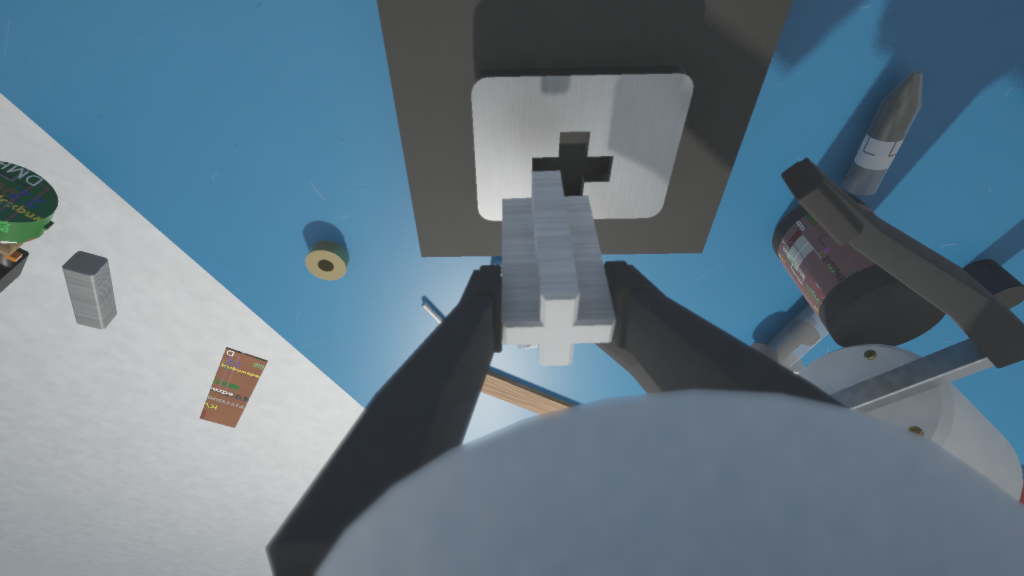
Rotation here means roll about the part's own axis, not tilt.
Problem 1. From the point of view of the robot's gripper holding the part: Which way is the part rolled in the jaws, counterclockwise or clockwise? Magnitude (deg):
0°
